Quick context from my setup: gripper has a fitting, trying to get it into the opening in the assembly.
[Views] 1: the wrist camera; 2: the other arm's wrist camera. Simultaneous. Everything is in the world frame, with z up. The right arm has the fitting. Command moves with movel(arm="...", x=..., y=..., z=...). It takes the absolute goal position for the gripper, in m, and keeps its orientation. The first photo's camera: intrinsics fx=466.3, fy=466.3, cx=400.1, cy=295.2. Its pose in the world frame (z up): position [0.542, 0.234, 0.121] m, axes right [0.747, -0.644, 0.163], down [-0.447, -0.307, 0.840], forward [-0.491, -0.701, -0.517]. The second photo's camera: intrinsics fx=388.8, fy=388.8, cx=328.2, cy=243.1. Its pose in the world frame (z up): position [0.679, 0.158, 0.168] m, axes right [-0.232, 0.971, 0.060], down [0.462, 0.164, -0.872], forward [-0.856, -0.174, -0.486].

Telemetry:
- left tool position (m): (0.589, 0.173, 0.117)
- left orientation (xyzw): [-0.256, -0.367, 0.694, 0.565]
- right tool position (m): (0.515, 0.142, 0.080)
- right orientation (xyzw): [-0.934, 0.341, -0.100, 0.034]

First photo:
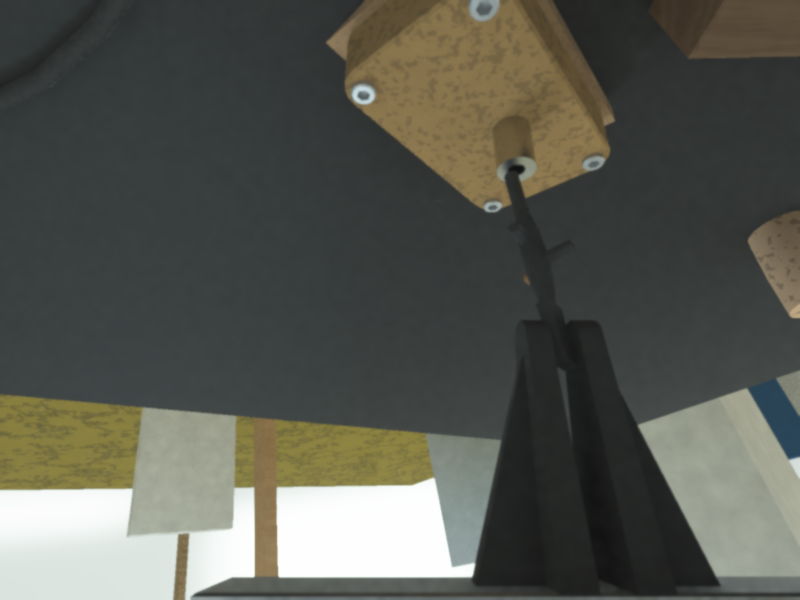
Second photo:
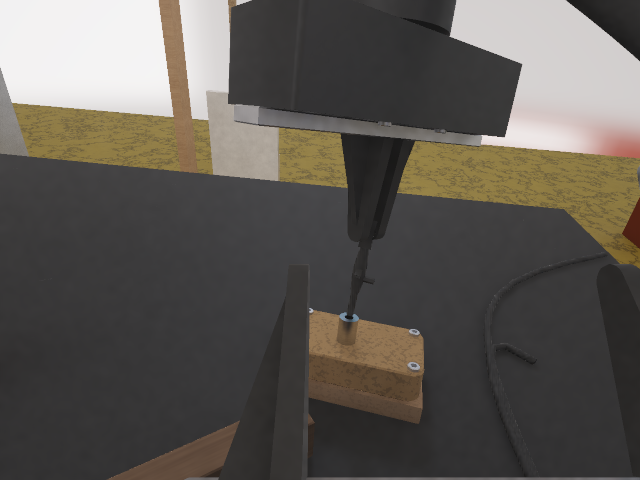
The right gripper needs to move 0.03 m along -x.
movel(arm="right", x=0.485, y=0.142, z=0.080)
